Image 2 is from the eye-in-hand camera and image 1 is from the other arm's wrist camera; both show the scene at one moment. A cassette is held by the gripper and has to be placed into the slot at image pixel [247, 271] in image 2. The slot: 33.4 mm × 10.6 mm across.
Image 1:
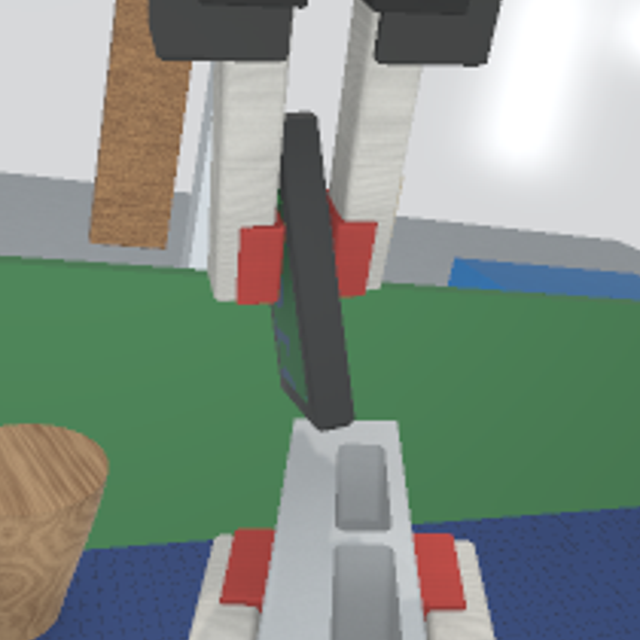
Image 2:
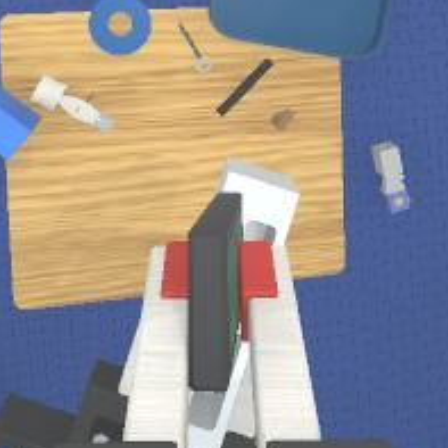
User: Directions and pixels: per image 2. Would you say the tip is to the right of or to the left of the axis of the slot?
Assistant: left
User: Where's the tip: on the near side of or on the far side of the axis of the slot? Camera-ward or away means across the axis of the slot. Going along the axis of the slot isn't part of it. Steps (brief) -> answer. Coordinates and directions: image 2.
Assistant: Image 2: tip at (230, 243), slot at (247, 271)
Image 1: tip at (315, 407), slot at (362, 483)
Let g be the gap along the axis, d the offset away from image 2's camera, and s the offset to the right in image 2
s ≈ -4.8 mm
In image 2 it looks -8.6 mm out along the axis: 0.37 g + 0.93 d + 0.03 s = -8.6
In image 1 it looks 15.2 mm out along the axis: 0.86 g - 0.46 d + 0.22 s = 15.2
Solving: g = 11.6 mm, d = -13.7 mm
Answer: near side
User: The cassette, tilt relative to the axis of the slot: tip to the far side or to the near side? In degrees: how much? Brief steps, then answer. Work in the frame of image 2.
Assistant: Tip at (230, 243)
50 mm back along its center line: (213, 292)
If it were straight, that would be at (236, 322)
The difference has a component of 31.0 px to the near side
At about 4.55 px/mm, that's 31.0 / 4.55 = 6.8 mm
Its rear end leans asin(6.8 / 50) = 8° that way, so its tip points to the far side
Answer: 8° to the far side
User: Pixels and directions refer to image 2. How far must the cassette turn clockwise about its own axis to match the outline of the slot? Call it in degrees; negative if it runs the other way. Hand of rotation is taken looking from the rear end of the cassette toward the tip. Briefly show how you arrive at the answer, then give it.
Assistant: Across its tip, its midline runs from (220, 243) to (239, 243)
Matched to the slot, that would run from (221, 240) to (238, 246)
So it's rolled about 19° counterclockwise
Answer: 19
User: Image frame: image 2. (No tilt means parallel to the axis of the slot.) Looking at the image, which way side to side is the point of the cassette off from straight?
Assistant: Right
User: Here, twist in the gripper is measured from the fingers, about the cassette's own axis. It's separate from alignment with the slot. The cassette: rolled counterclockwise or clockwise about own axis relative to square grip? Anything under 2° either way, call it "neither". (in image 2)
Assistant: neither
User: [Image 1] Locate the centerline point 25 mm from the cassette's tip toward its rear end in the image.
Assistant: (301, 294)
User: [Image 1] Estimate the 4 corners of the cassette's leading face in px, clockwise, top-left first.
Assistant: (287, 392), (311, 387), (349, 425), (321, 432)
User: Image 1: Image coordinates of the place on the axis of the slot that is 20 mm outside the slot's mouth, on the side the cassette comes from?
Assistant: (364, 392)
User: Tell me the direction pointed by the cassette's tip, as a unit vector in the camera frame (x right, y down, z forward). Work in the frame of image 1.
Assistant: [0.12, 0.98, 0.12]
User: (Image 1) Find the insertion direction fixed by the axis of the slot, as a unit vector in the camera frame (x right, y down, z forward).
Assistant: [-0.01, 0.98, 0.21]
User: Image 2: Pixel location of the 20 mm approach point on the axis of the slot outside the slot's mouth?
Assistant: (251, 298)
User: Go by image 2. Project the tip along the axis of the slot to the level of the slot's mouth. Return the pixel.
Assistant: (229, 231)
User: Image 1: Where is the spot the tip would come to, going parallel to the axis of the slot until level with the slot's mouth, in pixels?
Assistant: (315, 456)
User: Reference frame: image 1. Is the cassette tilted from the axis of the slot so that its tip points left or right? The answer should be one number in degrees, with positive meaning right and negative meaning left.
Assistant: 8
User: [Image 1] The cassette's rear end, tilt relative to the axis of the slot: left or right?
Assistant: left
